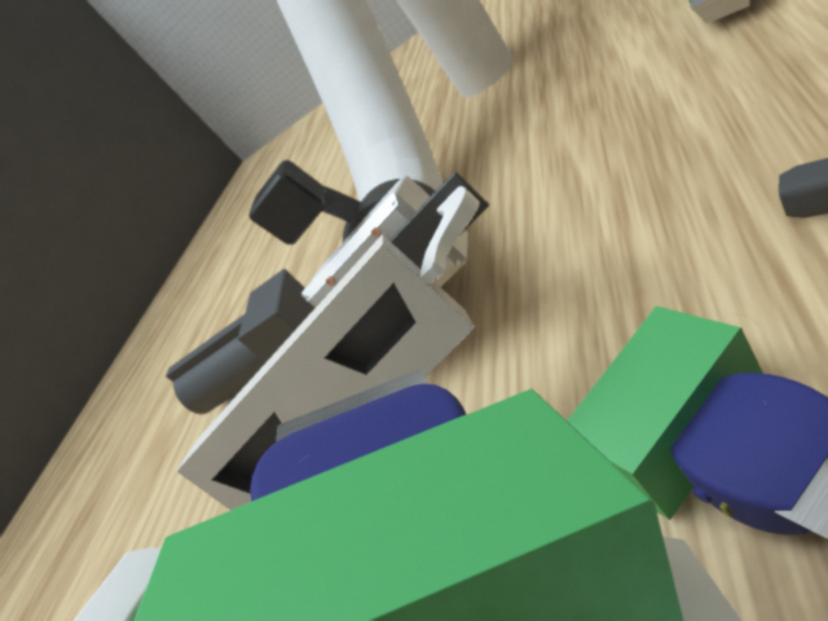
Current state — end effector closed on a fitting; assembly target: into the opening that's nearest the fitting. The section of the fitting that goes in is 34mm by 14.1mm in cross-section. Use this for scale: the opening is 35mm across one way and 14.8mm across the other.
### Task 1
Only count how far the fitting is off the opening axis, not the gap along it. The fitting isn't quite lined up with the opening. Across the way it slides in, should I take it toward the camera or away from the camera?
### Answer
toward
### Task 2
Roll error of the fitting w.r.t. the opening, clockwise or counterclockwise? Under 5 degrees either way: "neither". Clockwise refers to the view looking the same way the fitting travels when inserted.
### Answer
Clockwise
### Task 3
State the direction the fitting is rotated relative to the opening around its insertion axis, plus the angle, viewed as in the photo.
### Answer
clockwise, 28°
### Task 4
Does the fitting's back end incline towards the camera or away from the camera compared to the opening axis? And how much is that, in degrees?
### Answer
Towards, 1 degree
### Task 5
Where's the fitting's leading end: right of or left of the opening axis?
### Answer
Left
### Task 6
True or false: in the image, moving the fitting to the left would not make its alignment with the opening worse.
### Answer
False
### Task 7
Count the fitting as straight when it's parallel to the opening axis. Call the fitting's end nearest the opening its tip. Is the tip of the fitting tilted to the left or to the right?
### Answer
The tip is tilted to the left.
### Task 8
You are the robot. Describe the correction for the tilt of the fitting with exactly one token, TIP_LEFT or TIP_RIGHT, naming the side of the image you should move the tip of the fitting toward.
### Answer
TIP_RIGHT
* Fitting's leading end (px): (359, 421)
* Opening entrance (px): (374, 335)
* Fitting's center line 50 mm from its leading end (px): (392, 560)
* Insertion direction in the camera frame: [-0.04, -0.26, 0.96]
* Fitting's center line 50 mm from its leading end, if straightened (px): (345, 567)
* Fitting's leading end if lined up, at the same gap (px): (370, 411)
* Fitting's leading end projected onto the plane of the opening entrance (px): (366, 342)
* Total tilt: 8 degrees
